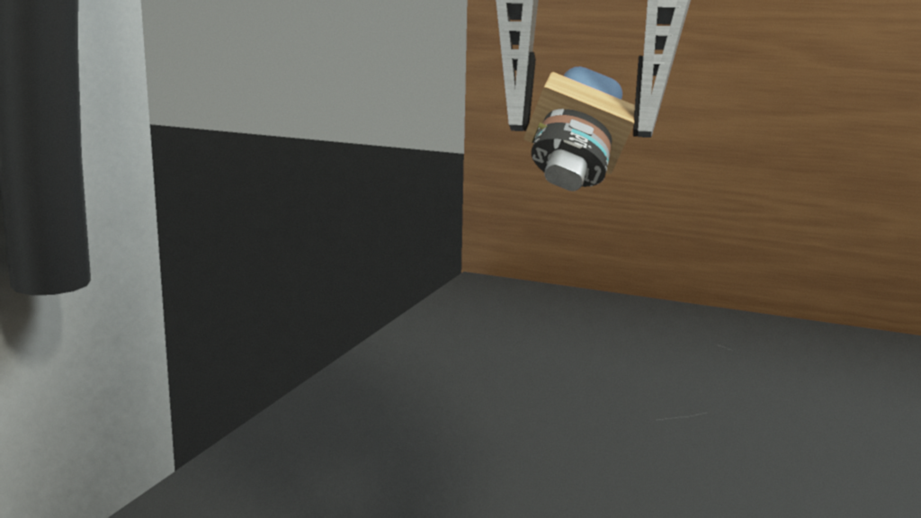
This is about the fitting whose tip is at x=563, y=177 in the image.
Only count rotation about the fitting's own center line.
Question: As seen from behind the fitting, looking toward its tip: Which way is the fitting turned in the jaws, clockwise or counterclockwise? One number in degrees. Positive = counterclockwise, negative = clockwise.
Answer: 20
